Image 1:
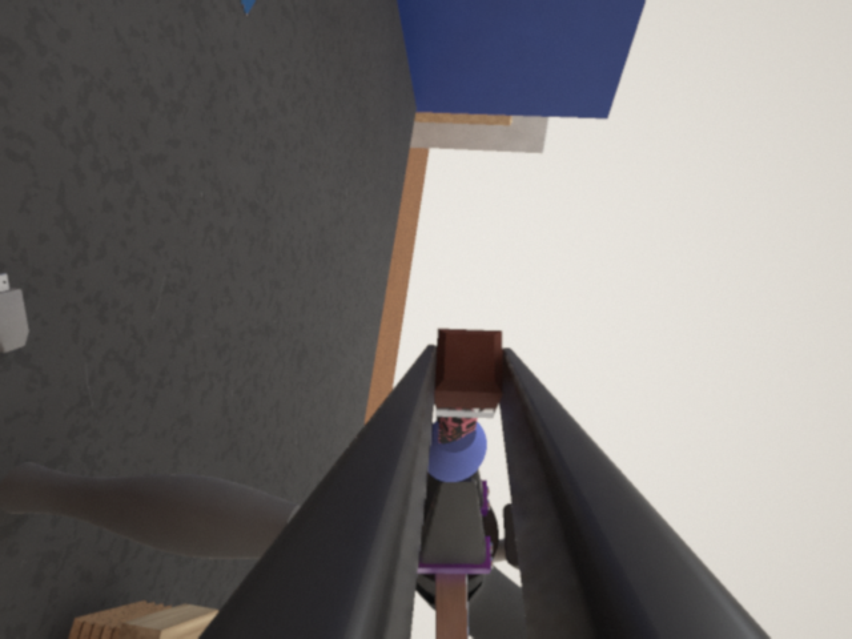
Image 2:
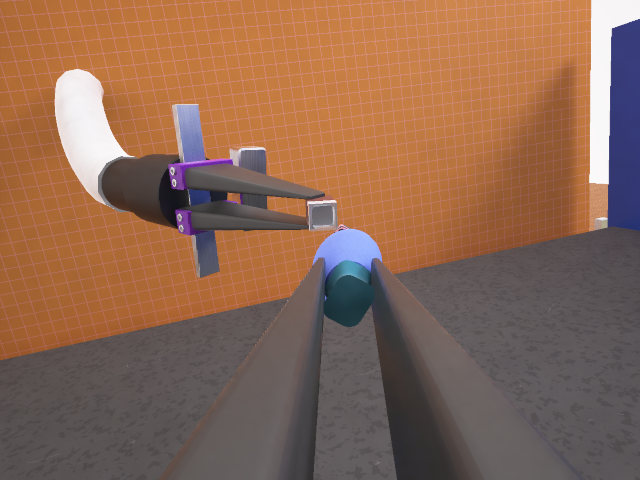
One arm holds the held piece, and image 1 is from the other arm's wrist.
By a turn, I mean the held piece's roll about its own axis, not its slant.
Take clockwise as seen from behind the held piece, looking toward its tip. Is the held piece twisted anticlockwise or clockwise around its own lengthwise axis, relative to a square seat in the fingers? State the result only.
clockwise
